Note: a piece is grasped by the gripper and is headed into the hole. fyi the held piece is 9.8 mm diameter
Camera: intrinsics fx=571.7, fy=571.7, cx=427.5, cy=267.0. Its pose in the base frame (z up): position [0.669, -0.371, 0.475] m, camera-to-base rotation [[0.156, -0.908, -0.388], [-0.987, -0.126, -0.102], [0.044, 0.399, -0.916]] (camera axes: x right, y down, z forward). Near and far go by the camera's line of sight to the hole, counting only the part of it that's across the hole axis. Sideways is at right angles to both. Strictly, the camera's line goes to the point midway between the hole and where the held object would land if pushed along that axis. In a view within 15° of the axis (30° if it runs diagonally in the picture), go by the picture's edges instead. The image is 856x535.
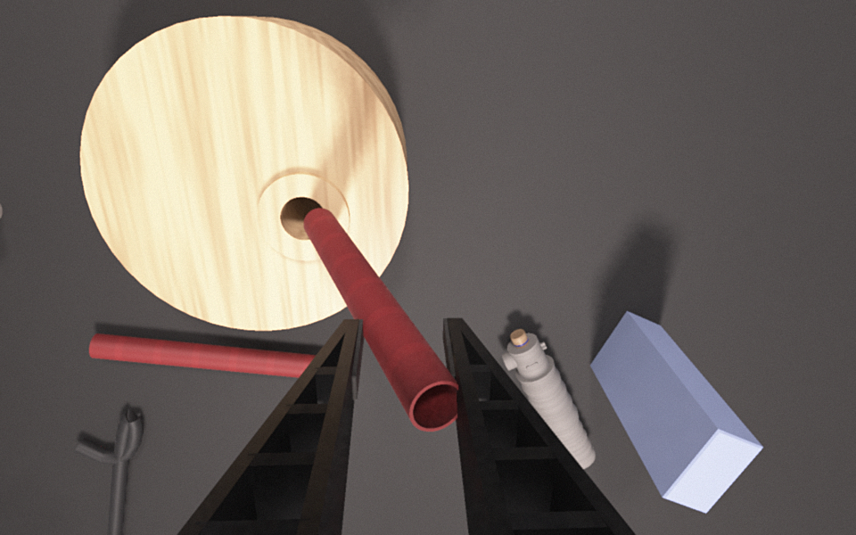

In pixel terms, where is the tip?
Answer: (319, 223)
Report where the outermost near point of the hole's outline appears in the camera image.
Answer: (312, 198)
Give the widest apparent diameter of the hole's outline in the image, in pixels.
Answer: 47 px
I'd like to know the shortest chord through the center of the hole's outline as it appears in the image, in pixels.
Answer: 43 px
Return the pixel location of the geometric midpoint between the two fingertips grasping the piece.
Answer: (403, 328)
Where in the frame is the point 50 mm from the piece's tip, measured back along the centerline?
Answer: (365, 294)
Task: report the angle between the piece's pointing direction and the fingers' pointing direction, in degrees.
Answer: 19 degrees
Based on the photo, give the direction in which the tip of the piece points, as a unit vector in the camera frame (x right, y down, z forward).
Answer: [-0.37, -0.39, 0.85]
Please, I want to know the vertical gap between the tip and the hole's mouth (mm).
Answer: 2 mm
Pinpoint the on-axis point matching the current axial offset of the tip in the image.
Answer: (302, 220)
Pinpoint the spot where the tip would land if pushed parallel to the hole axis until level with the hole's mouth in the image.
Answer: (320, 221)
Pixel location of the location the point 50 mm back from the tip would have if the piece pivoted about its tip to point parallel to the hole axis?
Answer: (290, 298)
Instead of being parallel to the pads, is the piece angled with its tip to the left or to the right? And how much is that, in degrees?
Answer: Left, 19 degrees
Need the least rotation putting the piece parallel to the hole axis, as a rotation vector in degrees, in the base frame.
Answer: [-19, -2, 0]
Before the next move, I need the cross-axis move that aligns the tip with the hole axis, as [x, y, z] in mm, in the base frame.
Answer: [0.2, 5.2, 0.0]
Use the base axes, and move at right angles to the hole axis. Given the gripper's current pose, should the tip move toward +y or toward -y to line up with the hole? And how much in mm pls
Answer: +y, 5 mm
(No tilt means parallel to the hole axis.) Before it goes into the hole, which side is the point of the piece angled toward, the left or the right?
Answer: It's angled toward the left.
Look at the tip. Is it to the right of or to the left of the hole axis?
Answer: Right
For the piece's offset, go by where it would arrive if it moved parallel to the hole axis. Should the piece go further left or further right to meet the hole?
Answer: left
